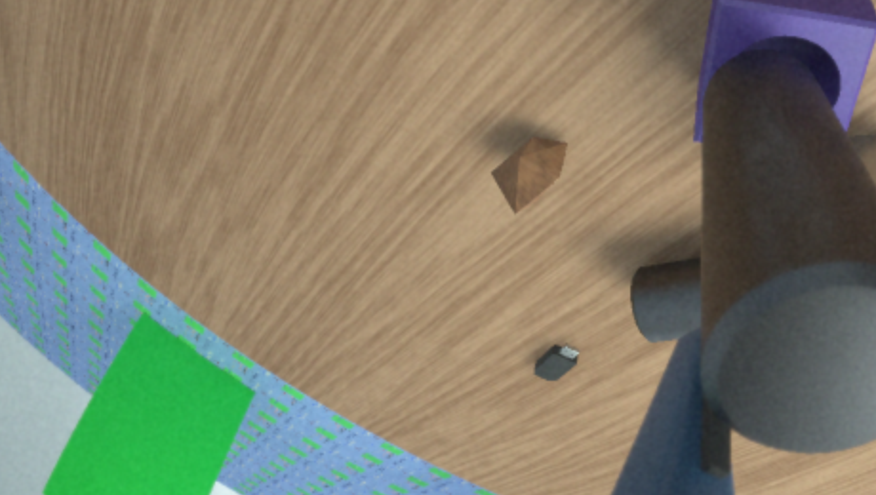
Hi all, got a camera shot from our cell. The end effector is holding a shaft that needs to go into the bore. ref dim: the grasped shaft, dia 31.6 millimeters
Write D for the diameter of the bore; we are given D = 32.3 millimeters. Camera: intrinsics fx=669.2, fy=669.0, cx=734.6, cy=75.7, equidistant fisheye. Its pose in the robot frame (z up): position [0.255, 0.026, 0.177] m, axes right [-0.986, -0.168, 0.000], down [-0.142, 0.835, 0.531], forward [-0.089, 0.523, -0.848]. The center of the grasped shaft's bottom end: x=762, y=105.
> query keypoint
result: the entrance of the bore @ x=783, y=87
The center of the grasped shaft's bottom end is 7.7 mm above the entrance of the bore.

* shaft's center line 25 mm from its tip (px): x=770, y=139
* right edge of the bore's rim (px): x=841, y=82
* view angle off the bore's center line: 33.2°
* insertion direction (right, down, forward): [0.00, -0.53, 0.85]
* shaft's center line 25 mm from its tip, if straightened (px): x=765, y=165
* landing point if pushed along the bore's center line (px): x=761, y=89
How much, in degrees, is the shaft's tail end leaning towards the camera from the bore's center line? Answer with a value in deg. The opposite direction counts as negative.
16.1
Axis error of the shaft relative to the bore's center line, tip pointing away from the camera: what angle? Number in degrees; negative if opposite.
16.1
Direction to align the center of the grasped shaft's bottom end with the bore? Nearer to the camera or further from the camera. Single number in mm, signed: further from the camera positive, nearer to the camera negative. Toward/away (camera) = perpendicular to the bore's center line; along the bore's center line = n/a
-0.1
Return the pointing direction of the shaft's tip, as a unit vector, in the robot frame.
[-0.01, 0.29, -0.96]
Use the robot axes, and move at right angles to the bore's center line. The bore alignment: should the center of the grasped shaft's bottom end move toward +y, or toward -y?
-y
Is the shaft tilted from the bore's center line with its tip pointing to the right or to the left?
left
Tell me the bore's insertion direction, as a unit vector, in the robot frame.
[0.00, 0.00, -1.00]
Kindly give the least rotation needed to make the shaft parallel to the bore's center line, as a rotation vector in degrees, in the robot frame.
[-17, 0, 0]
